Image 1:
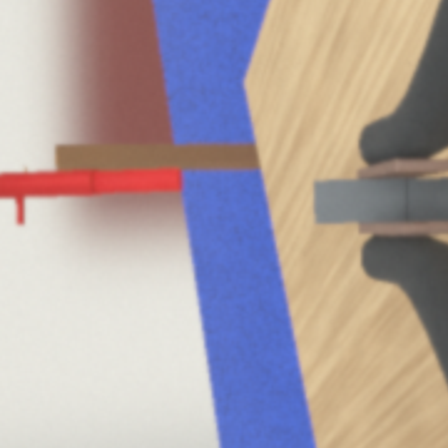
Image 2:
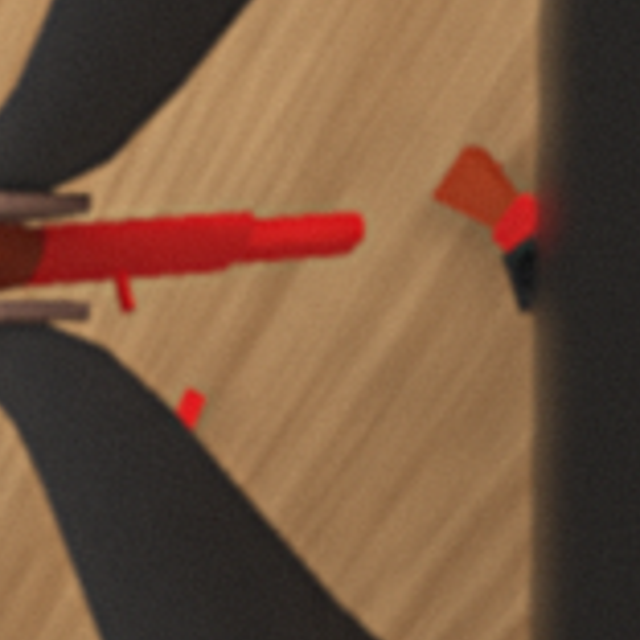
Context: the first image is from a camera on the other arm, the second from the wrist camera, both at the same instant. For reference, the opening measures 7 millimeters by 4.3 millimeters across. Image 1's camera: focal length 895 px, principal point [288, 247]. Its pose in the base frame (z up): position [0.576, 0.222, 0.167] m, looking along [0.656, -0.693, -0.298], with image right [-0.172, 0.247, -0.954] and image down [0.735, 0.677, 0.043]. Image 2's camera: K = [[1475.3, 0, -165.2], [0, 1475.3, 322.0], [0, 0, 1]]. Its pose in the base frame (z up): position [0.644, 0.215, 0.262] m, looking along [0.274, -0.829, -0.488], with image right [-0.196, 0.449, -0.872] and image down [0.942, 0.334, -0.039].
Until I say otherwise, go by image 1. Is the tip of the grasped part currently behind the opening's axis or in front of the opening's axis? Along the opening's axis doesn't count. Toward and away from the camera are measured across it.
In front
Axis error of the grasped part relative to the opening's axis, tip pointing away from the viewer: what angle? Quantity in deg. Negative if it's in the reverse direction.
3.5
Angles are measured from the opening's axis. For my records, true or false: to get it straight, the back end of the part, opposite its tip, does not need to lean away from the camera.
False
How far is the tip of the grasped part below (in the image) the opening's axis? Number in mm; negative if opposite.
-4.3
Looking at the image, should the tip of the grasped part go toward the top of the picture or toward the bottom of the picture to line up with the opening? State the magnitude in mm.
4.3 mm down
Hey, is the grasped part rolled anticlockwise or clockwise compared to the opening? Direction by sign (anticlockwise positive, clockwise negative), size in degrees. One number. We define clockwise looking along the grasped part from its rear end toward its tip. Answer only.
2.3
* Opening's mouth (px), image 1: [315, 202]
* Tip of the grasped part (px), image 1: [180, 179]
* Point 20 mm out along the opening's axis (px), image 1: [197, 205]
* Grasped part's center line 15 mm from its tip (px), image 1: [90, 182]
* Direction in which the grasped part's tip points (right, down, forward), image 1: [1.00, -0.03, -0.01]
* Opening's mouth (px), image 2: [534, 267]
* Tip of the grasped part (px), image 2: [350, 233]
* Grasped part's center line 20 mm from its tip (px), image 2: [175, 246]
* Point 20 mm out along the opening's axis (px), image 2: [363, 282]
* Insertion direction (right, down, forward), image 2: [0.98, -0.09, 0.15]
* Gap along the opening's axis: 22.1 mm
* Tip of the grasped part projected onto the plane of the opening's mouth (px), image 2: [541, 218]
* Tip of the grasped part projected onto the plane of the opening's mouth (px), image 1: [313, 176]
